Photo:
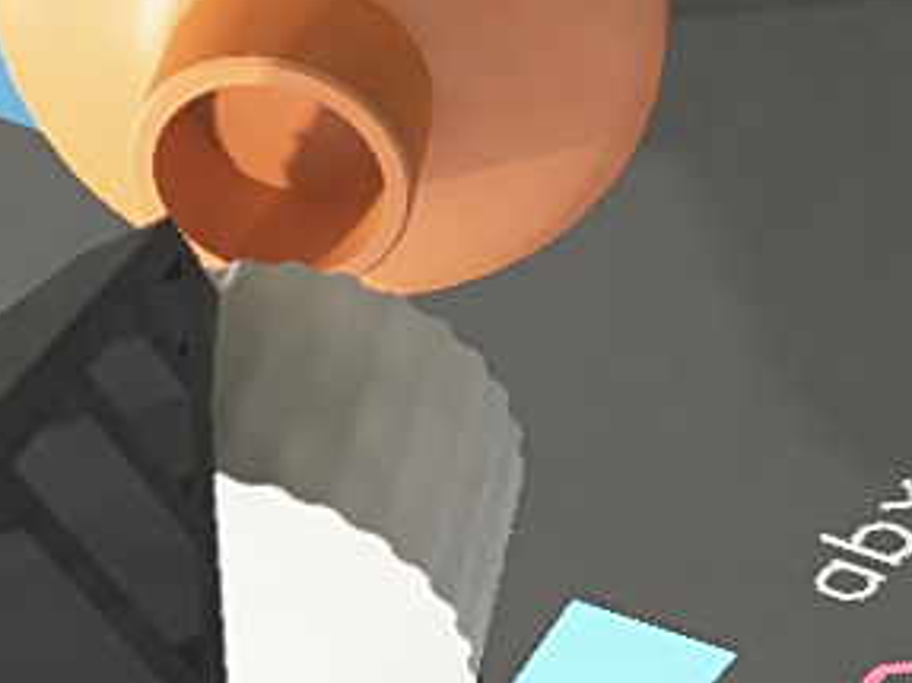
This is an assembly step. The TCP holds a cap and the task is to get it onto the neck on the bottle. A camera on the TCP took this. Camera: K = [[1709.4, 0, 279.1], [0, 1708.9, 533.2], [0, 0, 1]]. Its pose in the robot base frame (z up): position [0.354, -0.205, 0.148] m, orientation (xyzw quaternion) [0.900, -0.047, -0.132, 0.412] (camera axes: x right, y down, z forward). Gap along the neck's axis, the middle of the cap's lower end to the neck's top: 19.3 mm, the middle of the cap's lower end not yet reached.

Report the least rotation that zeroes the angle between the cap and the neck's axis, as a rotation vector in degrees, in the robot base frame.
[1, 3, 0]

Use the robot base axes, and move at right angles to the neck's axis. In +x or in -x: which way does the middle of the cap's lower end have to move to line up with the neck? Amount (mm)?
6 mm -x

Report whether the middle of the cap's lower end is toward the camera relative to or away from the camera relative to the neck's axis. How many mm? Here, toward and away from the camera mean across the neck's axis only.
2 mm away

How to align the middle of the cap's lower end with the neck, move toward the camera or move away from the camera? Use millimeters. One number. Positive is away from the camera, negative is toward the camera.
-2

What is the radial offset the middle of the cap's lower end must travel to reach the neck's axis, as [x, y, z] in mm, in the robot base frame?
[-5.6, 4.6, 0.0]

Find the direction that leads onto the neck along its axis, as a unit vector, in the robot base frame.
[0.00, 0.00, -1.00]

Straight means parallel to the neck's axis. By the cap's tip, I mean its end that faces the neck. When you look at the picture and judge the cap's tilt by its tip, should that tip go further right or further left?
The tip should go further left.

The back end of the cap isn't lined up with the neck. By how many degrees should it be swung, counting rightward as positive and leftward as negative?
+3°
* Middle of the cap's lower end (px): (305, 431)
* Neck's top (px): (268, 185)
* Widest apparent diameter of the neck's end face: 280 px
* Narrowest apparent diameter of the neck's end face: 216 px
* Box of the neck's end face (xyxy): [133, 65, 406, 290]
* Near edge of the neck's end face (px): (297, 72)
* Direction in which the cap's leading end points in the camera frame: [0.25, -0.74, 0.62]
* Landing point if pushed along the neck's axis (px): (356, 235)
